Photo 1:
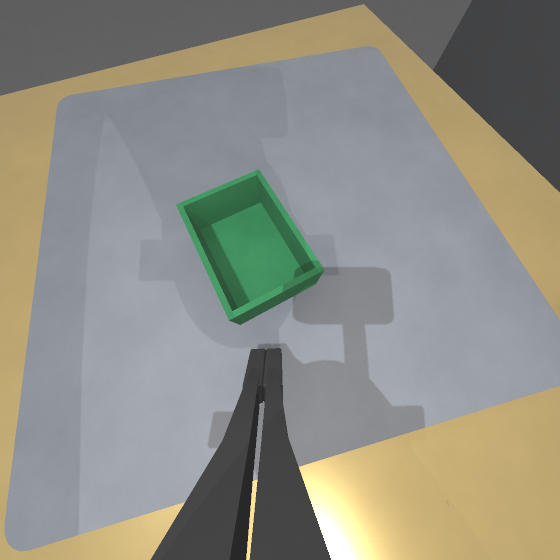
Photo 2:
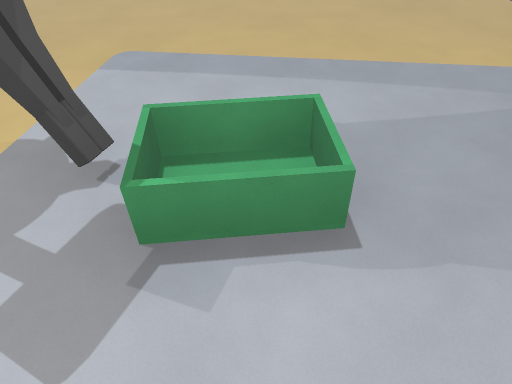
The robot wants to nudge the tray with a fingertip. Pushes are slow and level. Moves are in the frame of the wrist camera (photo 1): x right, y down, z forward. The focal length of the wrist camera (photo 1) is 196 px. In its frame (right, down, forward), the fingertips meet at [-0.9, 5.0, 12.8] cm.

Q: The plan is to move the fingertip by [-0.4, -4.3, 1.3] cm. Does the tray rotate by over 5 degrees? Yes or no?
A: No

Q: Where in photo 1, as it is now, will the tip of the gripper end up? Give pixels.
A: [262, 289]
